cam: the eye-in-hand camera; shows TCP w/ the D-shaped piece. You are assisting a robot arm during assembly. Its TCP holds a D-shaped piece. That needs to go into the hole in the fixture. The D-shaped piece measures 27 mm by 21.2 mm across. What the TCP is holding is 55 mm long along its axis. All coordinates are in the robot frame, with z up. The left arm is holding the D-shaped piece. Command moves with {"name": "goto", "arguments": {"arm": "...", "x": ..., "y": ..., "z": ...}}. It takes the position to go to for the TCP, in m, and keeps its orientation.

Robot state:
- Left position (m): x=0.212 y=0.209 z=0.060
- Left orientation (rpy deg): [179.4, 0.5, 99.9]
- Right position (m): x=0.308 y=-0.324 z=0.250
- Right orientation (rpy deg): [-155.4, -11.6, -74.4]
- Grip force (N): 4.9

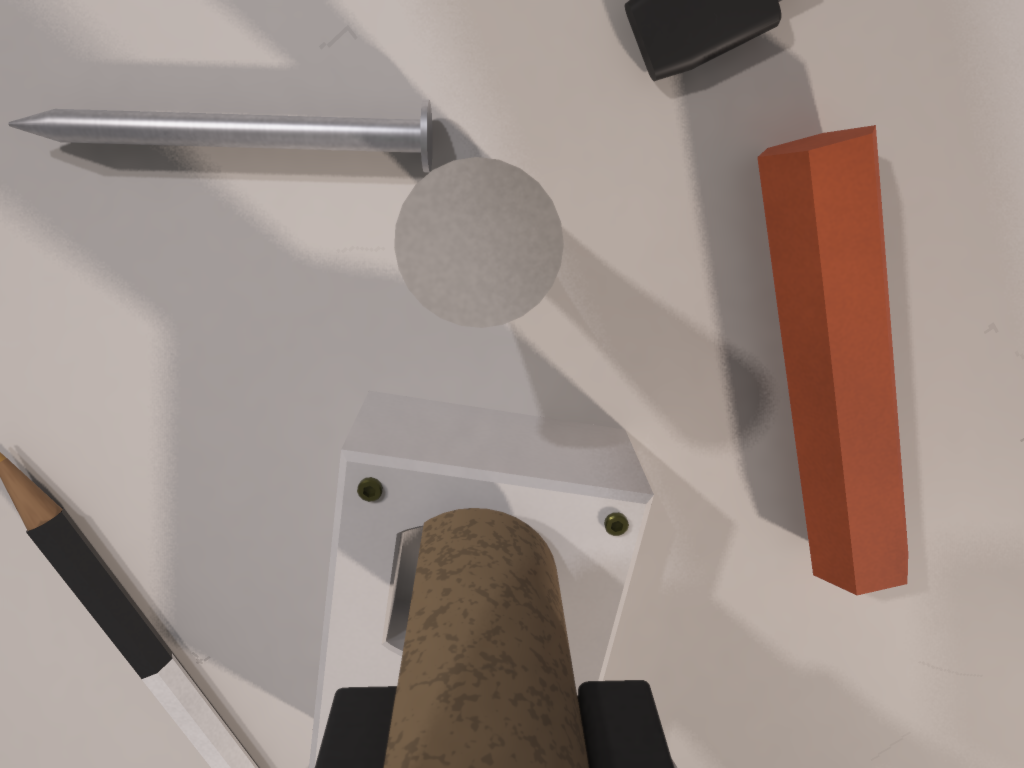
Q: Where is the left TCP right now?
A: x=0.212 y=0.209 z=0.060
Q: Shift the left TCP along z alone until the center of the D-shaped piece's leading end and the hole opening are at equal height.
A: {"name": "goto", "arguments": {"arm": "left", "x": 0.212, "y": 0.209, "z": 0.055}}
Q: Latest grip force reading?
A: 4.9 N
